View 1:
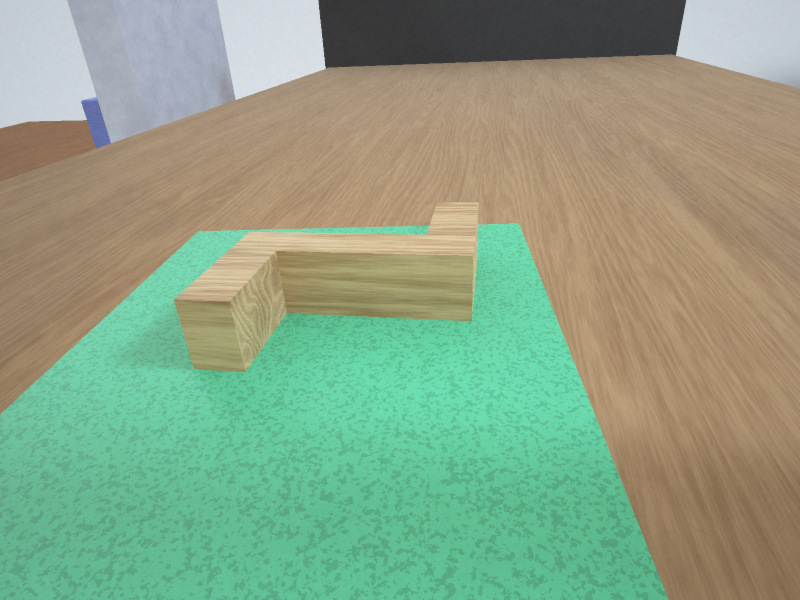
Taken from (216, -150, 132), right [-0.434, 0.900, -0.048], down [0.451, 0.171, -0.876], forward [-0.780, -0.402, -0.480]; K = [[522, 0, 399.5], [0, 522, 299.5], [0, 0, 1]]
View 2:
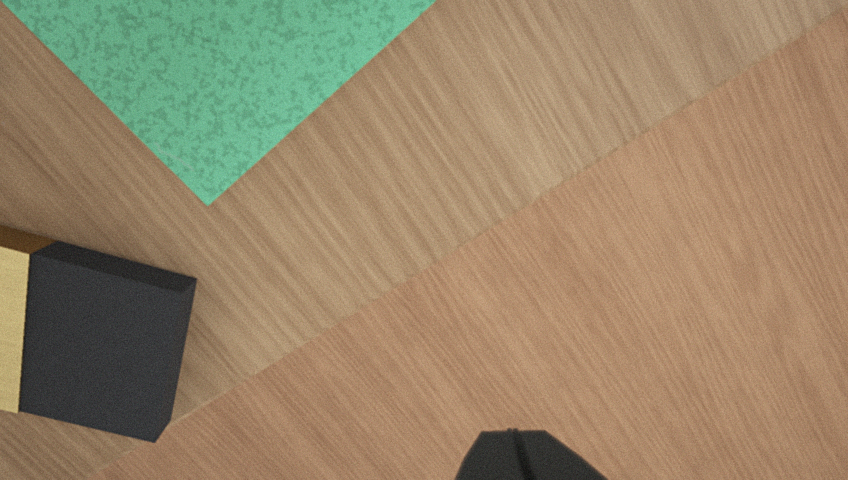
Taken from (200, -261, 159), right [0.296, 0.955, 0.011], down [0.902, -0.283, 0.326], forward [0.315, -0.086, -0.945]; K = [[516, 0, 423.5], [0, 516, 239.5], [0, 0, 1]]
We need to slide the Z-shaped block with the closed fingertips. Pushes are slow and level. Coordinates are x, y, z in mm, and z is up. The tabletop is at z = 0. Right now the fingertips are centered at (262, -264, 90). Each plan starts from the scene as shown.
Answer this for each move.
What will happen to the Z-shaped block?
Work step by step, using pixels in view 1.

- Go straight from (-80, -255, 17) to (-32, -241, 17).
Center of mass: (355, 274)
Path: (462, 220) to (457, 251)
Looking along the push, its line passes 49 mm left of the center of mass.
Pushing on the left turns it clockwise.
Answer: It slides, and turns clockwise by about 15° (seen from above).

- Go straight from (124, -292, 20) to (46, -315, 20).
Center of mass: (355, 274)
Path: (165, 391) to (257, 285)
Looking along the push, its line passes 43 mm left of the center of mass.
Pushing on the left turns it clockwise.
Answer: It slides, and turns clockwise by about 20° (seen from above).
